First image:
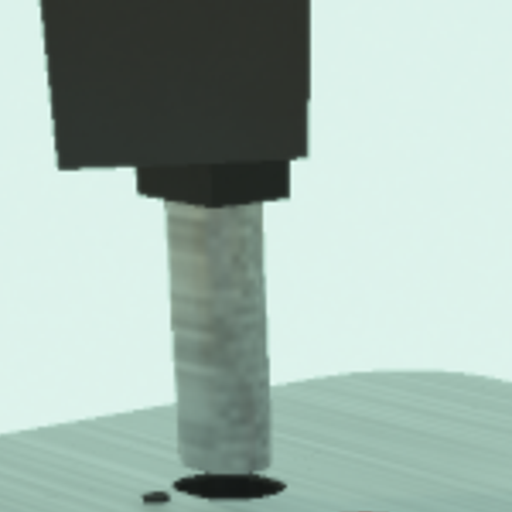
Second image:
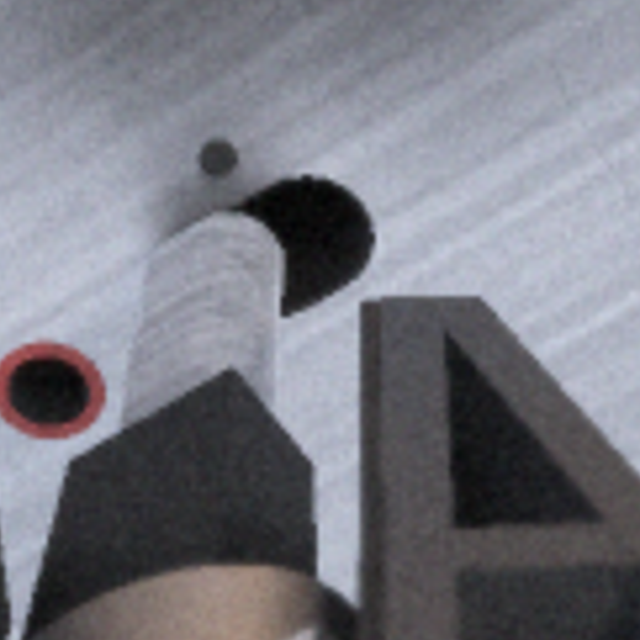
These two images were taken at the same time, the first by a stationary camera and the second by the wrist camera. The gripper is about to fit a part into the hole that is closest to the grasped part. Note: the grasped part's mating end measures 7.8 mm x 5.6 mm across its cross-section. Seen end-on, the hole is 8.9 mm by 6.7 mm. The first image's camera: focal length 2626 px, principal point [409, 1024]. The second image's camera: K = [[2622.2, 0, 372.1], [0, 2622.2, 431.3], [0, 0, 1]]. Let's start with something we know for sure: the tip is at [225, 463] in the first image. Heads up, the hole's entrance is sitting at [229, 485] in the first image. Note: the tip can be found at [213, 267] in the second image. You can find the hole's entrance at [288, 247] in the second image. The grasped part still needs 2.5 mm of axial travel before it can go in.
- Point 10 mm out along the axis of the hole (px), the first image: [221, 349]
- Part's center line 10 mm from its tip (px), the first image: [219, 324]
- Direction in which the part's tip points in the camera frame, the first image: [0.02, 0.91, 0.42]
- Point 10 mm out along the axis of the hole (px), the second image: [283, 341]
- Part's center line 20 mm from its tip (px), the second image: [189, 478]
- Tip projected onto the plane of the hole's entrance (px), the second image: [215, 245]
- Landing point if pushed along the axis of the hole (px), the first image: [227, 498]

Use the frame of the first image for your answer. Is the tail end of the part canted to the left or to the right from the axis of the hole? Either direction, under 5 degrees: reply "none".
none

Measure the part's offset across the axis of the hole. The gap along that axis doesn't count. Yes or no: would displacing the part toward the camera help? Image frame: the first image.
No

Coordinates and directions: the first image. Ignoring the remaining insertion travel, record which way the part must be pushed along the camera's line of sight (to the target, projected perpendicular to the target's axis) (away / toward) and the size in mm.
Away, 3.9 mm

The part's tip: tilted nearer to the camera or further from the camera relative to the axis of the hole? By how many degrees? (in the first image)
0 degrees

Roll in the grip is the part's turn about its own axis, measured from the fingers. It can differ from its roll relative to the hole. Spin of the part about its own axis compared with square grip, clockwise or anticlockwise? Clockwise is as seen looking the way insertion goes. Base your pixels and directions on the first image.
Anticlockwise

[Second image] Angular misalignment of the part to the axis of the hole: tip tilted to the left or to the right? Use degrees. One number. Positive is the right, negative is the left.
0

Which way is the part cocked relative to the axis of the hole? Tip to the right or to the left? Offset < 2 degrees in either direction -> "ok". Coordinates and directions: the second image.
ok

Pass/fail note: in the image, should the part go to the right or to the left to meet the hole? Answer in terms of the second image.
To the right
